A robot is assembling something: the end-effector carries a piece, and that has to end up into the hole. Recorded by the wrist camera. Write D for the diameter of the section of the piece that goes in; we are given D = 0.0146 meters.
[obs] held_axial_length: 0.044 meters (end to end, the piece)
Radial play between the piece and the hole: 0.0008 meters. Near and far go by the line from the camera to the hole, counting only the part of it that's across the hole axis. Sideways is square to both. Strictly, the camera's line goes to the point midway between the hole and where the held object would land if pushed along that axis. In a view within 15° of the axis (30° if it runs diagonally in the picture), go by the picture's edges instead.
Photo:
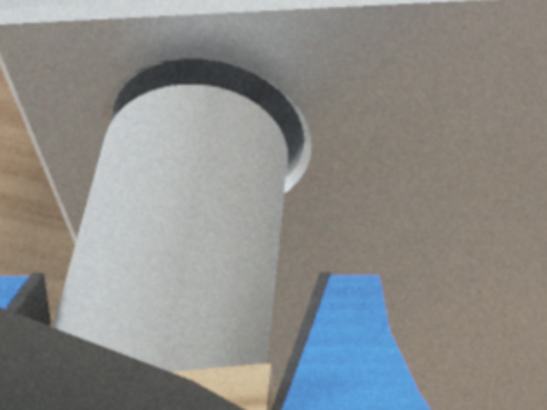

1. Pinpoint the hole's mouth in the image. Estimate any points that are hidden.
(207,137)
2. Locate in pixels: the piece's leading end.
(196,155)
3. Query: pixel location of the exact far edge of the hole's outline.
(187,199)
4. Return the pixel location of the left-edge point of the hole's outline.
(111,111)
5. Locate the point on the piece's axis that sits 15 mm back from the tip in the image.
(171,289)
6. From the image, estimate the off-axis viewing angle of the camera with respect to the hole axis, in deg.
45
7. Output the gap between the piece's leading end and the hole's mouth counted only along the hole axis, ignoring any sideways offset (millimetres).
3.6
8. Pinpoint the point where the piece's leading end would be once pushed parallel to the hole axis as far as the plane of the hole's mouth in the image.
(206,125)
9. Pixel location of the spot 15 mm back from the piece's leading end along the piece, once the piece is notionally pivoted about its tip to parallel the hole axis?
(151,298)
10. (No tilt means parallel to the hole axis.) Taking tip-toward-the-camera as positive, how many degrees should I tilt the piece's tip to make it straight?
5 degrees
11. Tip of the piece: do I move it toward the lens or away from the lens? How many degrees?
Toward the lens, 5°
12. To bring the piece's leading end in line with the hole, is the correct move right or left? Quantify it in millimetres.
0.4 mm right
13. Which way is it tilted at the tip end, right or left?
left
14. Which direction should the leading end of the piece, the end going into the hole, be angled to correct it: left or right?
right
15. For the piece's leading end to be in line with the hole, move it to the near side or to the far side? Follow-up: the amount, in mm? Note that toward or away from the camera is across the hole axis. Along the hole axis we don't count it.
1.4 mm to the far side
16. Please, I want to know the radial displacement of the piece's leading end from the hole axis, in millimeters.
1.4
